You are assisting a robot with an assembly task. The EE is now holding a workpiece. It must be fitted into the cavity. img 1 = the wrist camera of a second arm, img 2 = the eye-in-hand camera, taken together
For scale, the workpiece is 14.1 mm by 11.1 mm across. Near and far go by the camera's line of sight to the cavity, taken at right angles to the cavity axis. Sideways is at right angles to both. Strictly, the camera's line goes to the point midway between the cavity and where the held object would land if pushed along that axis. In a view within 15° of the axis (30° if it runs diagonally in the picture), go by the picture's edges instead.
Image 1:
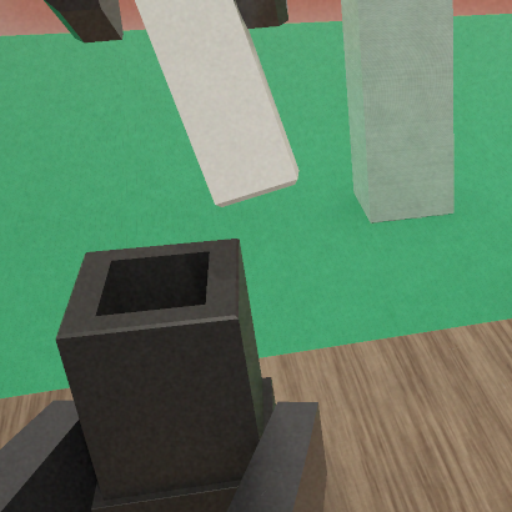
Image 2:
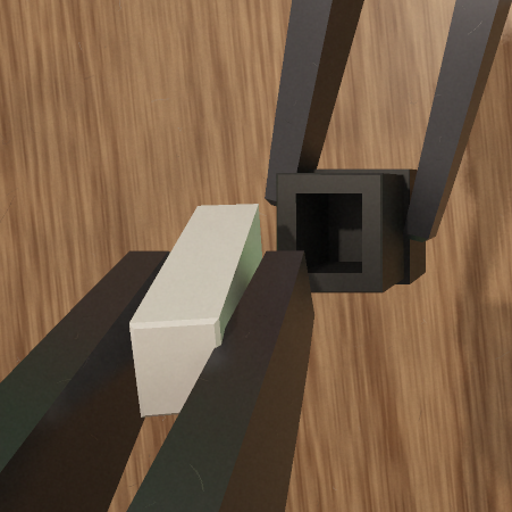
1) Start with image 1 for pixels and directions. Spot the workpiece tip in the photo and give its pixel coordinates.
x=261, y=190
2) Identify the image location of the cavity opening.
x=156, y=281
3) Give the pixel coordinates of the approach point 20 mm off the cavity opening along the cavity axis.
x=126, y=145
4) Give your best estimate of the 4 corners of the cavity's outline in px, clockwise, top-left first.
x=111, y=260, x=209, y=251, x=205, y=304, x=95, y=316
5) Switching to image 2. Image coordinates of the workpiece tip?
x=231, y=238
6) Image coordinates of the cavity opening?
x=329, y=233
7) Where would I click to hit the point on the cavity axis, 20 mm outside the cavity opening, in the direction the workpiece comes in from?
x=301, y=239
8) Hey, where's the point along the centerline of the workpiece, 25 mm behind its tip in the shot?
x=212, y=286
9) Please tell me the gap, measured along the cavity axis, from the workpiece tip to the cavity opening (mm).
12.2
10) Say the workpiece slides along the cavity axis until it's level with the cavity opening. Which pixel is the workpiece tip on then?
x=253, y=234
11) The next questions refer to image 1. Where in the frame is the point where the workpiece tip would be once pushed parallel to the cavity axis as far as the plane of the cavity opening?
x=272, y=269
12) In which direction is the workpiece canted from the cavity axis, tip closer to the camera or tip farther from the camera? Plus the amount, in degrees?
17 degrees closer
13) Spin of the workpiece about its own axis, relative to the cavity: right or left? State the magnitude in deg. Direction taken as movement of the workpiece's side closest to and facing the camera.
0 degrees
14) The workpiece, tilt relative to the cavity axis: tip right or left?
Right
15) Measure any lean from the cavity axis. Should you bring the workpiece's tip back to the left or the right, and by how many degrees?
The left, 11°
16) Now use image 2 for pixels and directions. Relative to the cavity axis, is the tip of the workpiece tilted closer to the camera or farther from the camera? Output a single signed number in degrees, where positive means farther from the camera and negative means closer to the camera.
+10
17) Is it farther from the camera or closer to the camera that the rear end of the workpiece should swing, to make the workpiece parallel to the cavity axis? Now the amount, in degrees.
10 degrees farther
